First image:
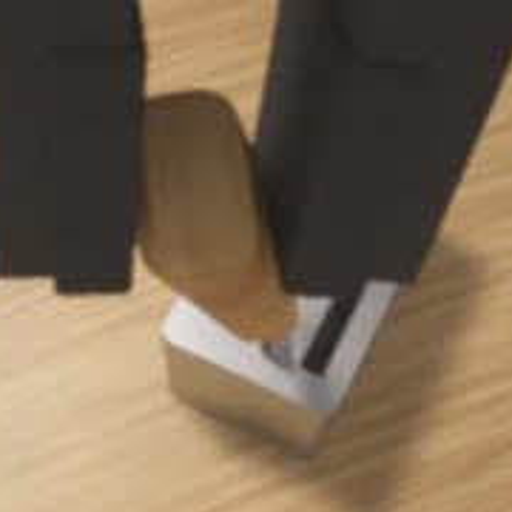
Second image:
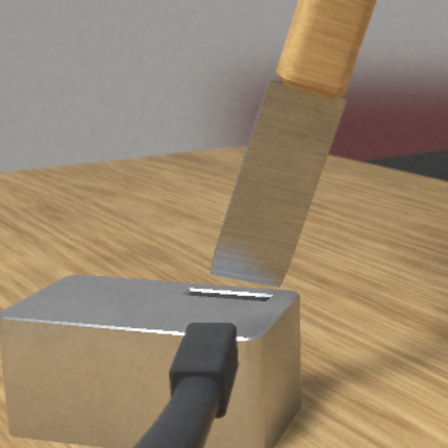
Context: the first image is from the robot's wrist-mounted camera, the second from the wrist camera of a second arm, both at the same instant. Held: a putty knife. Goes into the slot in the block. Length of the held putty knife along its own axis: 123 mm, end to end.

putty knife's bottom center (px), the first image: (288, 325)
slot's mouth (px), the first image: (334, 322)
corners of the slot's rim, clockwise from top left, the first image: (347, 271), (368, 281), (321, 375), (299, 364)
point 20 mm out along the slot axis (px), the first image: (346, 283)
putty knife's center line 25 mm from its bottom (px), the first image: (278, 310)
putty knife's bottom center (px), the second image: (245, 280)
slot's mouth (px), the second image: (226, 294)
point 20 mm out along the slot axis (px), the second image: (224, 232)
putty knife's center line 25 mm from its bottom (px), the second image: (270, 204)
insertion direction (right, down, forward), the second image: [0.00, 0.97, 0.24]
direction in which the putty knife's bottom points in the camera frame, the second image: [-0.33, 0.89, 0.30]
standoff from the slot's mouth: 0.0078 m
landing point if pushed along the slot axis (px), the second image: (246, 305)
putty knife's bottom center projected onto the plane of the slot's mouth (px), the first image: (285, 339)
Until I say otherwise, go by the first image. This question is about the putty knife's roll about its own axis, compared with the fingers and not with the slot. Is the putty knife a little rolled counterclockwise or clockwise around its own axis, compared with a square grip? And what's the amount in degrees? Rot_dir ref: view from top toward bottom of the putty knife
4.7° counterclockwise
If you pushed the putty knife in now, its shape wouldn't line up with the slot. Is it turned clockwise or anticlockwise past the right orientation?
It's turned anticlockwise past it.
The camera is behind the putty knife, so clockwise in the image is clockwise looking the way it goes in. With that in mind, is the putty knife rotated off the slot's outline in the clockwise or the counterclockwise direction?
It's rotated off in the counterclockwise direction.
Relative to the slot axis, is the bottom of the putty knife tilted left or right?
right
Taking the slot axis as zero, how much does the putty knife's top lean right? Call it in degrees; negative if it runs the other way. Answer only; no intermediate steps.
-4.3
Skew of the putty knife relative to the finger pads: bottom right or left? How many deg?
17.4° right
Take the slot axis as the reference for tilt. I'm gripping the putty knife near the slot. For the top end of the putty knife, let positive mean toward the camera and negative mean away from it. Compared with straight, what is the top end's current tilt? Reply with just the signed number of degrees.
19.2
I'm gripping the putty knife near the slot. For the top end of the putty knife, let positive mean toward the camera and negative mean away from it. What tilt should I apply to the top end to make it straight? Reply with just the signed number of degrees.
-19.2
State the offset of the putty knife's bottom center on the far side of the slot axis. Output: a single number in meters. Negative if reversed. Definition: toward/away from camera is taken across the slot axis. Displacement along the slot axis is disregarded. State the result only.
-0.0074
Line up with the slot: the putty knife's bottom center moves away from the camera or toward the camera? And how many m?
0.0074 m away
